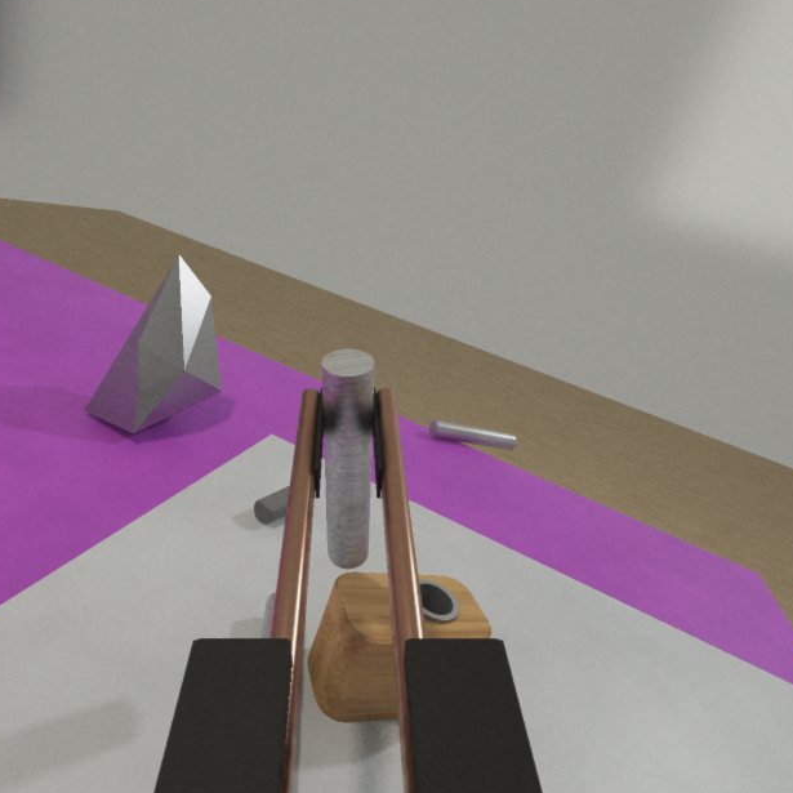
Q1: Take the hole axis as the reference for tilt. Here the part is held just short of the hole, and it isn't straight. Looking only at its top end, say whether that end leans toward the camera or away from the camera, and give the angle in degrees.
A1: Toward the camera, 18.5°
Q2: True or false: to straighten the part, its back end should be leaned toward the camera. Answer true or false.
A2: false
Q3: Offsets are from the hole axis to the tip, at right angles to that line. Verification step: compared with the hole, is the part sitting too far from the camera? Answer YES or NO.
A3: NO
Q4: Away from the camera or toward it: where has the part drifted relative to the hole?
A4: Toward it
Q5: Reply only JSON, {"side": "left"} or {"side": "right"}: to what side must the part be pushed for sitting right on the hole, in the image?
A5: {"side": "right"}
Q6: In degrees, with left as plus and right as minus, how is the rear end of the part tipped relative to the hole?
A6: +11.0°
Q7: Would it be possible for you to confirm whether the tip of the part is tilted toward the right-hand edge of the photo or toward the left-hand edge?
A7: It is tilted toward the right-hand edge.
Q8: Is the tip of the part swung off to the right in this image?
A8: Yes.
